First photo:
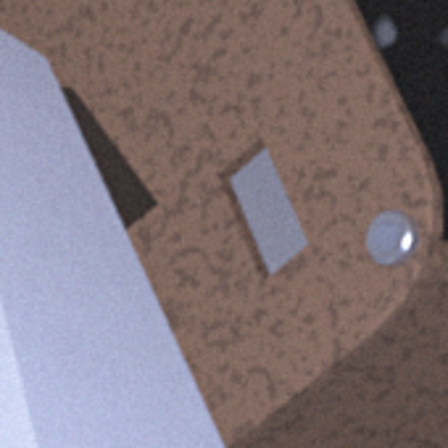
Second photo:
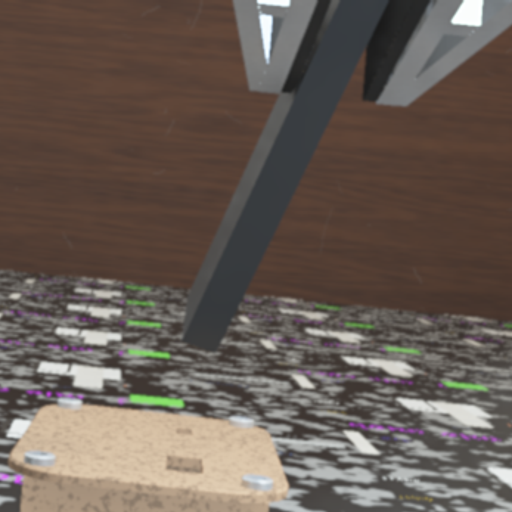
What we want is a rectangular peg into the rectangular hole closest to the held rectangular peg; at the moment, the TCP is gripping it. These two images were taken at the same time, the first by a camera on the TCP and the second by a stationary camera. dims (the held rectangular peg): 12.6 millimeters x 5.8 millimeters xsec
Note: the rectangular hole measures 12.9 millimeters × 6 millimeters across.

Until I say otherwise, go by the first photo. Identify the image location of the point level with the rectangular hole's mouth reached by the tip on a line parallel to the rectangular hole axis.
(268, 227)
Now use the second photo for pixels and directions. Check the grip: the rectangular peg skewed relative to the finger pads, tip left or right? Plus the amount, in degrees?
left, 13.6°
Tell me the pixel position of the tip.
(200, 326)
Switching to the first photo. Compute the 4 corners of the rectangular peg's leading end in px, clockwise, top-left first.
(23, 128), (73, 87), (159, 204), (108, 244)
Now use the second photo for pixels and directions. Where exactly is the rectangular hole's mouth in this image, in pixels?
(184, 464)
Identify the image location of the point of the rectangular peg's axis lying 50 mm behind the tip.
(334, 43)
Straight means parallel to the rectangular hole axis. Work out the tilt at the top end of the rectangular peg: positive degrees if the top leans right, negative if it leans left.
+15.7°
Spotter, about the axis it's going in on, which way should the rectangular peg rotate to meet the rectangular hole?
Clockwise
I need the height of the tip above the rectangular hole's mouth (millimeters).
23 mm
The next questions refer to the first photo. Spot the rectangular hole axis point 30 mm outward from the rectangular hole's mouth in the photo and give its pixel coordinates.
(26, 126)
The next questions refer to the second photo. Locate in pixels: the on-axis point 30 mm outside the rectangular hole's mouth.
(205, 282)
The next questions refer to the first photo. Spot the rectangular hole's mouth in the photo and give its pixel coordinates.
(261, 208)
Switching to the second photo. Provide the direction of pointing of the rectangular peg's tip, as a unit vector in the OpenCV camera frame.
[-0.31, 0.67, 0.67]
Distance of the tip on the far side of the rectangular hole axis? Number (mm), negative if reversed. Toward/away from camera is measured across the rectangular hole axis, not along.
-2
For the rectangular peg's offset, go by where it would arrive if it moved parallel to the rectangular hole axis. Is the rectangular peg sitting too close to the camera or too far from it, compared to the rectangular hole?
Too close
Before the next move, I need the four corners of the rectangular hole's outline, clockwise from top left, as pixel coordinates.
(166, 455), (202, 459), (203, 473), (165, 469)
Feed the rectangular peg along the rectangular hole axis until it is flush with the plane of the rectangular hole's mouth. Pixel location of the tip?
(183, 466)
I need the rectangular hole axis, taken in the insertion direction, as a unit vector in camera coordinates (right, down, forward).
[-0.10, 0.97, 0.24]
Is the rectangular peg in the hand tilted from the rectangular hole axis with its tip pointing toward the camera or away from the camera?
away
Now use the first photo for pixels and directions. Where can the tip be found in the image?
(91, 166)
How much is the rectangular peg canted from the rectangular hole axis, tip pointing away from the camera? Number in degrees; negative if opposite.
32.3
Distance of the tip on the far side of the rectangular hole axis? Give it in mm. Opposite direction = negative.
-2
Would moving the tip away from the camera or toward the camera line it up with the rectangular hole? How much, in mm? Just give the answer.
away, 2 mm
